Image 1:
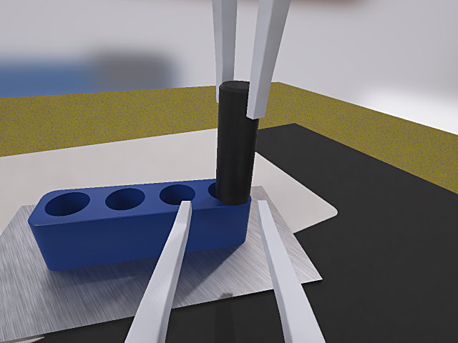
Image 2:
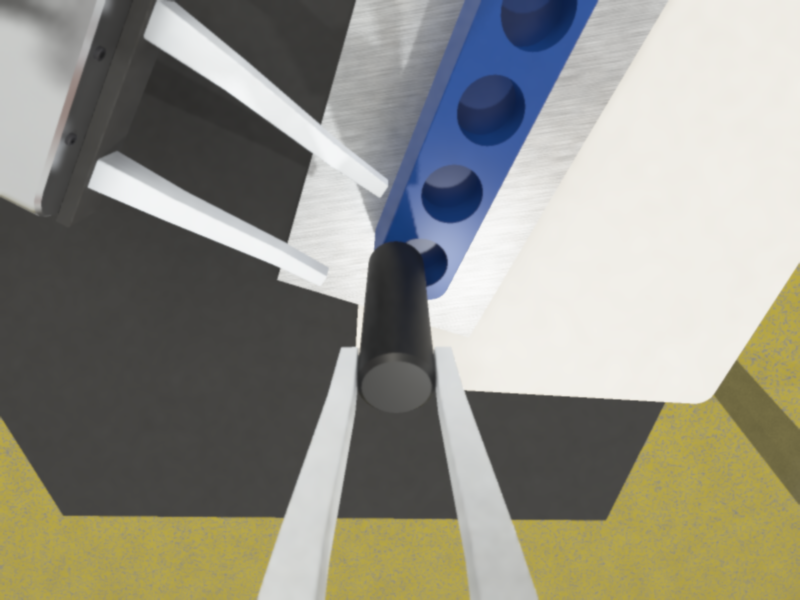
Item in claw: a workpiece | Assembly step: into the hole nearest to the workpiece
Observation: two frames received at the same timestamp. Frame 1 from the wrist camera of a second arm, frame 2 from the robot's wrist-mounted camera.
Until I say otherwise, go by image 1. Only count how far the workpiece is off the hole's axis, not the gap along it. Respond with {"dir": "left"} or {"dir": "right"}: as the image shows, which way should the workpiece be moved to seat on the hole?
{"dir": "left"}
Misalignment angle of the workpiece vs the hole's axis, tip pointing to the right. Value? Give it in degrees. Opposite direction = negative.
1
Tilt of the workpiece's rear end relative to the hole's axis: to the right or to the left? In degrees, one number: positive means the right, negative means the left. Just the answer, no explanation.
-1
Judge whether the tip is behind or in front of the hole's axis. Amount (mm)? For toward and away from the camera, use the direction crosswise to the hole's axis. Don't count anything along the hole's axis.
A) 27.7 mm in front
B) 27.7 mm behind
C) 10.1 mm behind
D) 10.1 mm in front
D
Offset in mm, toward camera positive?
10.1 mm
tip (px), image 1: (232, 196)
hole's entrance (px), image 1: (224, 190)
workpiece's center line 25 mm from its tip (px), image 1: (234, 170)
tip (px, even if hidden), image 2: (395, 264)
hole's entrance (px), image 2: (419, 264)
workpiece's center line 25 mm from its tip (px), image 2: (396, 290)
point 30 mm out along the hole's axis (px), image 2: (422, 296)
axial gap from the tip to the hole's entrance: 1.6 mm
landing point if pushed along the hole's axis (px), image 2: (395, 262)
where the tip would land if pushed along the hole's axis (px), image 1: (232, 197)
